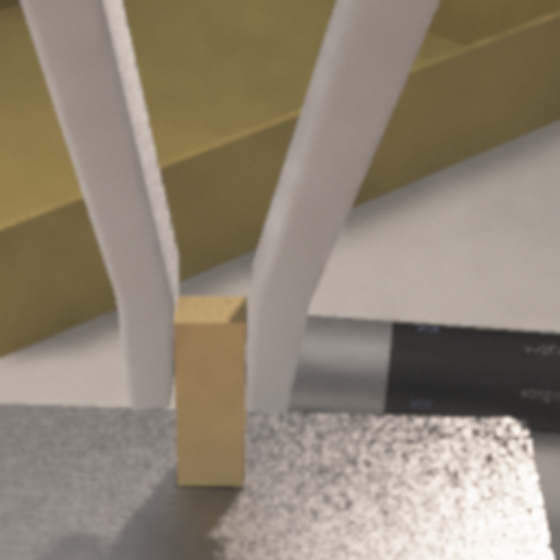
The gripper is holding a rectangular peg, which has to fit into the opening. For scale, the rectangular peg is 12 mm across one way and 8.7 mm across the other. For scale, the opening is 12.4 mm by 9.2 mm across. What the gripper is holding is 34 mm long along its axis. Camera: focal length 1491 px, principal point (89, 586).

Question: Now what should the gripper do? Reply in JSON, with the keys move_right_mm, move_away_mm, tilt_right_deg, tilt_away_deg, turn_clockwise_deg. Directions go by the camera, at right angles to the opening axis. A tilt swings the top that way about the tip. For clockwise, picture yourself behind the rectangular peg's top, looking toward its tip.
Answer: {"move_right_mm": -0.1, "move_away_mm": 0.1, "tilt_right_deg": 1, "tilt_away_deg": -1, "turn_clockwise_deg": 0}
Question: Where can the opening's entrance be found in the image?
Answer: (210, 472)
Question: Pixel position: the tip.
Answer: (211, 471)
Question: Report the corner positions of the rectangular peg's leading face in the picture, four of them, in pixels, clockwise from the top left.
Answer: (180, 457), (245, 458), (243, 486), (177, 485)
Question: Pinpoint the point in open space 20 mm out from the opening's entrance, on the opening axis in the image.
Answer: (212, 381)
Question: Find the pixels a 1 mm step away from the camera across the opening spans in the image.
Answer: 3.3
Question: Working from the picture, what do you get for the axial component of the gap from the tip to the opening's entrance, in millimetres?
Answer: 0
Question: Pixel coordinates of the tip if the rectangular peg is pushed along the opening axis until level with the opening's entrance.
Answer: (211, 473)
